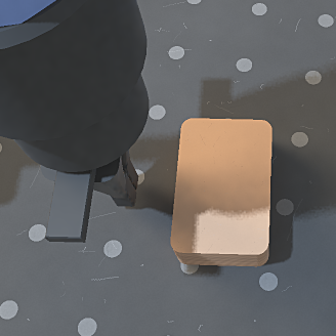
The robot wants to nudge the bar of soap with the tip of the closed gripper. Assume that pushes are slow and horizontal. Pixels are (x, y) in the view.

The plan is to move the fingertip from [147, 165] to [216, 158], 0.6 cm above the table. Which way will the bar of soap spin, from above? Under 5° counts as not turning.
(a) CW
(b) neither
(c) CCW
a

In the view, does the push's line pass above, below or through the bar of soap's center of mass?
Above it

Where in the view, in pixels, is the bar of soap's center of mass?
[224, 191]

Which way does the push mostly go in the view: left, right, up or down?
right
